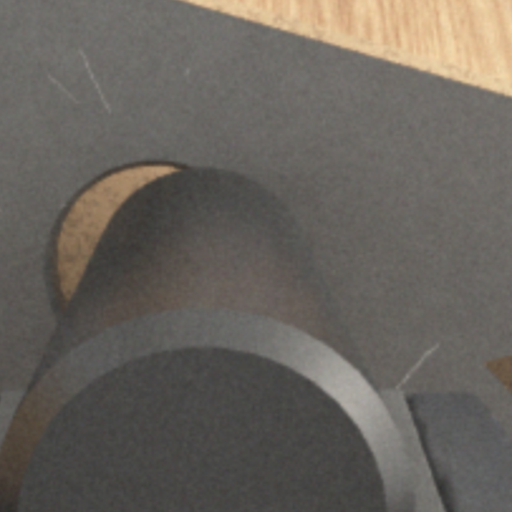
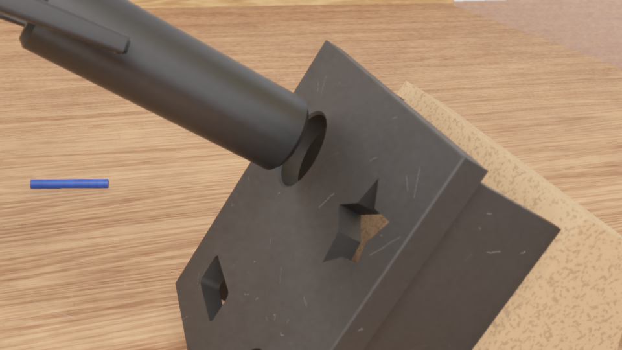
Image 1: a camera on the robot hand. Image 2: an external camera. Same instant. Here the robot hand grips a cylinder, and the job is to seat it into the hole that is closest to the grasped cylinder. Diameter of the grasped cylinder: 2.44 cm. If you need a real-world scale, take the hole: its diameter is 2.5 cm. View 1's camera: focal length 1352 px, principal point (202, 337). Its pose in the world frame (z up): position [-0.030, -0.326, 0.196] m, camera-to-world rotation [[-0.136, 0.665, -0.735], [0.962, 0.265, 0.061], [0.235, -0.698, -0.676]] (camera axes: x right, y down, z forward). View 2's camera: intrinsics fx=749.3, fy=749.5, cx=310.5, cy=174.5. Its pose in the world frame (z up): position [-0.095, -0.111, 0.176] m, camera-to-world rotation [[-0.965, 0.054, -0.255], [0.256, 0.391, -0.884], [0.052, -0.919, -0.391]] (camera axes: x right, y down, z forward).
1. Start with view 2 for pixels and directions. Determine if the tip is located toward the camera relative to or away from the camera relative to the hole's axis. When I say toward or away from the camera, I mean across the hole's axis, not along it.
Toward
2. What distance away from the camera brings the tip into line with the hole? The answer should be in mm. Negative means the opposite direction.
+5.5
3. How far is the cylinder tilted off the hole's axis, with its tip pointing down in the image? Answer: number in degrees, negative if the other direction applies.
0
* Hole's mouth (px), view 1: (155, 271)
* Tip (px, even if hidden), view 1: (202, 273)
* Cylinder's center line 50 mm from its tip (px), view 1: (202, 389)
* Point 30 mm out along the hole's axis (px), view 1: (144, 326)
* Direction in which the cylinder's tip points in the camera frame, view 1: [0.00, -0.23, 0.97]
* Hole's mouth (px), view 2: (301, 148)
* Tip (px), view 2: (288, 136)
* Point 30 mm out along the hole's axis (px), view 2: (219, 105)
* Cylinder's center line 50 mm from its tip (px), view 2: (139, 57)
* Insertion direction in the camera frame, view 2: [0.81, 0.41, 0.42]
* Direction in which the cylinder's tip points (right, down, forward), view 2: [0.81, 0.41, 0.42]
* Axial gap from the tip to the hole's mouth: 8.1 mm
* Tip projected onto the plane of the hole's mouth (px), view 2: (310, 147)
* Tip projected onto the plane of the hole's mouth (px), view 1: (202, 261)
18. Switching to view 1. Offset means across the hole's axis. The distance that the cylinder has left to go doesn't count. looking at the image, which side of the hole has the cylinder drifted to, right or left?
right
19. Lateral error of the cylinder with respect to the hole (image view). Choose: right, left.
Right
